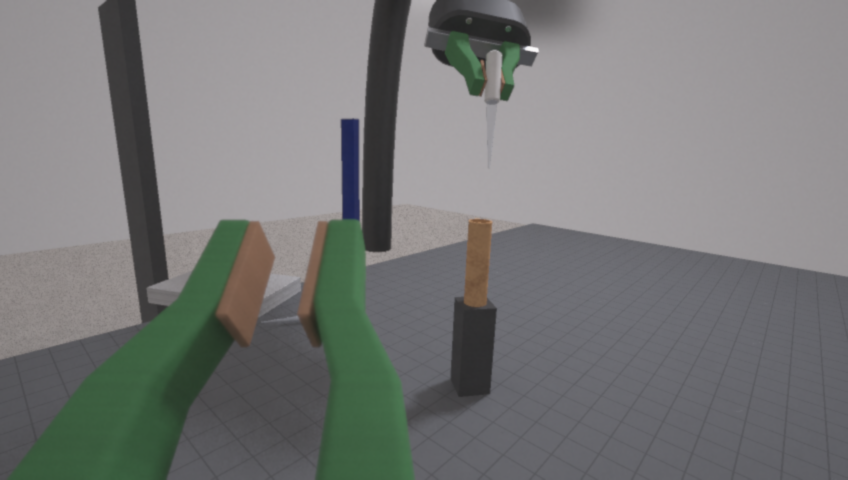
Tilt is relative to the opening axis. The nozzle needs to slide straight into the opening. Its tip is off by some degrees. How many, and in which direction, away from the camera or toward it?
21 degrees, toward the camera.

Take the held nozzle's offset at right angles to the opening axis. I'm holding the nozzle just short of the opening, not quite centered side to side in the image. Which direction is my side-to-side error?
Rightward.

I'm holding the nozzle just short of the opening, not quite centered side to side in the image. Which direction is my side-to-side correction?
Leftward.

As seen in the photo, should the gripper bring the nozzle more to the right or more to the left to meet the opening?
It should bring it more to the left.
